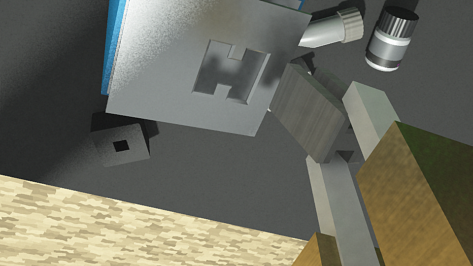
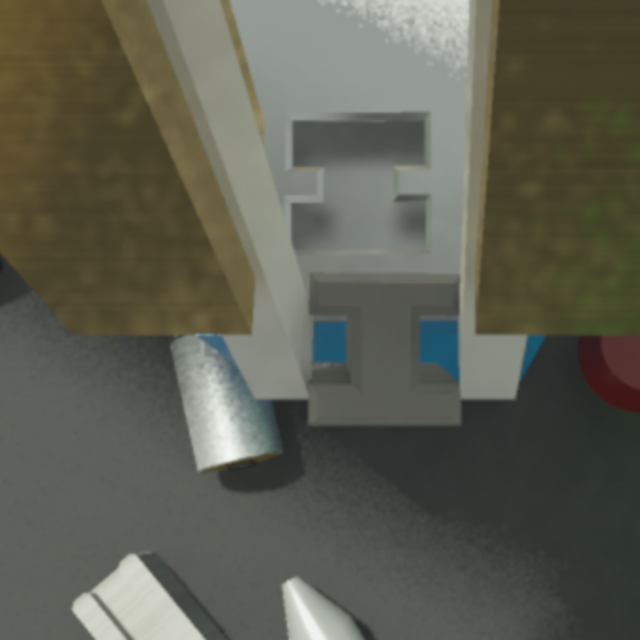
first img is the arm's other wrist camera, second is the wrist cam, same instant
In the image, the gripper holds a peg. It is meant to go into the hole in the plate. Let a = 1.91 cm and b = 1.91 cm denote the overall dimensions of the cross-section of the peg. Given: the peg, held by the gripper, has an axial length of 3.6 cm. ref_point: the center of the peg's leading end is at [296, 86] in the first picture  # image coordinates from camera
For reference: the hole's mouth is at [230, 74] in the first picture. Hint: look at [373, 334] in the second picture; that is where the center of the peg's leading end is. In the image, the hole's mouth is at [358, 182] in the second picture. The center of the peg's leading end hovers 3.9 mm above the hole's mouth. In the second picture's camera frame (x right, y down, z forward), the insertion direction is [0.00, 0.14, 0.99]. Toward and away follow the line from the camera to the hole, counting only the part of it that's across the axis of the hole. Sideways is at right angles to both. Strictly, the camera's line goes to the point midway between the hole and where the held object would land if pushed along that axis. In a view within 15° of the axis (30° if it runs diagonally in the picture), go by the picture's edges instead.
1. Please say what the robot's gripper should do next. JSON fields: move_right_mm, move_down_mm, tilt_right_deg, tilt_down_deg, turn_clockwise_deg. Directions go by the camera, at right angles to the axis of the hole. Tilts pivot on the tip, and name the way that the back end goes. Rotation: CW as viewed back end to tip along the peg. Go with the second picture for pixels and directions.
{"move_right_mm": -3.0, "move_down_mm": -25.4, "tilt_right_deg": -6, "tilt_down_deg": -12, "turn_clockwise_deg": -1}
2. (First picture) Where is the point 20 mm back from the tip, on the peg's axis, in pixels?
[325, 115]
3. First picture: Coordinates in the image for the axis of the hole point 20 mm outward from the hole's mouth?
[240, 105]
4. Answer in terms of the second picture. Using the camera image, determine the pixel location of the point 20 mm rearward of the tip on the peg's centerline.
[379, 342]
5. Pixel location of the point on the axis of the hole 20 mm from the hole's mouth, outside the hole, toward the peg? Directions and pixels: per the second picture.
[347, 143]
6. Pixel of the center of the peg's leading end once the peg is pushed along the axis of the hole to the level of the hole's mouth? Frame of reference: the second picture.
[375, 338]
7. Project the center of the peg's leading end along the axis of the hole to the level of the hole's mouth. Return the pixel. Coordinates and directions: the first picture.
[293, 81]
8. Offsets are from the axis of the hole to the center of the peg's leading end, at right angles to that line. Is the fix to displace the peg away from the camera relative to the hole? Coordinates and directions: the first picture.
No
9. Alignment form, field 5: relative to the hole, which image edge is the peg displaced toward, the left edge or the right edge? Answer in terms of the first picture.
Right edge
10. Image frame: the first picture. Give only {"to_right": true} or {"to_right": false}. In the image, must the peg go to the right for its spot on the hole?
{"to_right": false}
